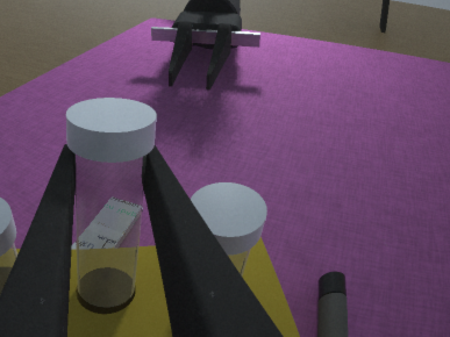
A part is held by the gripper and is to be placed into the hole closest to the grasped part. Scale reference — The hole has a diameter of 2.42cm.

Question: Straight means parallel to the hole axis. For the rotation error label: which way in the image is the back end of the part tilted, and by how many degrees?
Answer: Right, 5°
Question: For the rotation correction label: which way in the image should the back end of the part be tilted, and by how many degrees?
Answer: Left, 5°
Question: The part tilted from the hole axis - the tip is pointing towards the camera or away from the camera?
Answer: Towards
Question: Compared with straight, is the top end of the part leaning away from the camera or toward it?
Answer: Away
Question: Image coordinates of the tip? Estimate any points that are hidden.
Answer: [105, 287]
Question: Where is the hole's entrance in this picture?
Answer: [105, 289]
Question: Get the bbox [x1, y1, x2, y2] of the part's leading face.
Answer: [80, 270, 131, 306]
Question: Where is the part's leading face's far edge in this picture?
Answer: [104, 270]
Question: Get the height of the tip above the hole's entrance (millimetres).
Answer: 1.6
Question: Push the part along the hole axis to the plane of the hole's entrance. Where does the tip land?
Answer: [106, 289]
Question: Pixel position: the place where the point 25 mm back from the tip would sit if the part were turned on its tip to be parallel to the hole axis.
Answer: [102, 249]
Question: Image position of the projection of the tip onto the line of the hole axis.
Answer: [105, 287]
